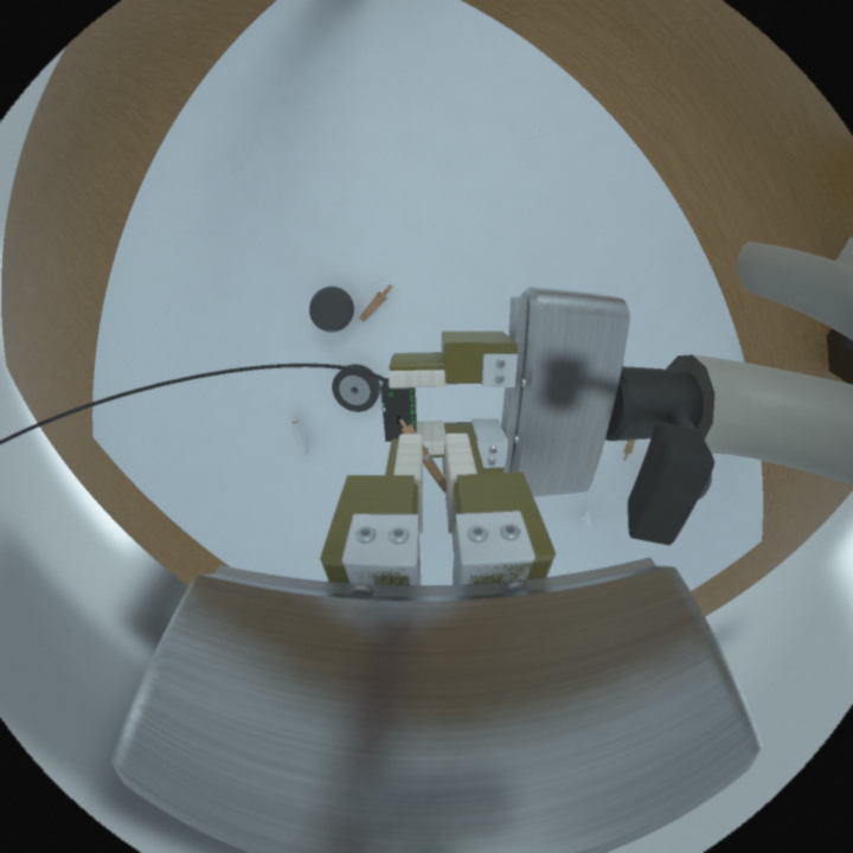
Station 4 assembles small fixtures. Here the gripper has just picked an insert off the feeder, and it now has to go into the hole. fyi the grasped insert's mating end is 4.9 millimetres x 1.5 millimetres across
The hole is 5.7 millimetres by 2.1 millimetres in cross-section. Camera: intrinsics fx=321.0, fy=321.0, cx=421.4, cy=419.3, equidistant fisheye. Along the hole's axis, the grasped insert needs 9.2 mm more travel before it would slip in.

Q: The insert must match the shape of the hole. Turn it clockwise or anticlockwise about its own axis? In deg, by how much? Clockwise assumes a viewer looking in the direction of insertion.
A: Can't tell exactly from this view: somewhere between 29° clockwise and 5° anticlockwise. A closer look or another angle would help.
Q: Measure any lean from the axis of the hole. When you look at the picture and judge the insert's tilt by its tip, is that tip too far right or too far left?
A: The tip is too far left.
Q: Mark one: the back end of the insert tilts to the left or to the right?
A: right
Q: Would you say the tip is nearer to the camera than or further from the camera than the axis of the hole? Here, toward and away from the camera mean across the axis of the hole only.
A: nearer
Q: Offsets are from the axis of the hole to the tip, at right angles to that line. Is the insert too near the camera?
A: Yes
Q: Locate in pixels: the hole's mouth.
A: (398, 419)
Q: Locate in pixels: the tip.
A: (402, 423)
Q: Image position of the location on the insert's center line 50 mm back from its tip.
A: (443, 484)
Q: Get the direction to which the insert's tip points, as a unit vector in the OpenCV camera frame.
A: [-0.35, -0.44, 0.83]
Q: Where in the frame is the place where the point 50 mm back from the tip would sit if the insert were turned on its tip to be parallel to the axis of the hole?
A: (394, 489)
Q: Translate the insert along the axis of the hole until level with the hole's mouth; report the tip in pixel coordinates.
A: (403, 414)
